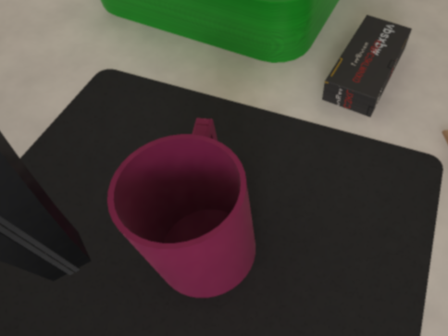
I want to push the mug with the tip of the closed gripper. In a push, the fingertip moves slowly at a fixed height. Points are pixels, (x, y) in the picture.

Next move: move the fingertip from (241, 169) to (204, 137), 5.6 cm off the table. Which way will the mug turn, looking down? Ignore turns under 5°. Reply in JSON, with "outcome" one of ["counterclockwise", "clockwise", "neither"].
{"outcome": "counterclockwise"}
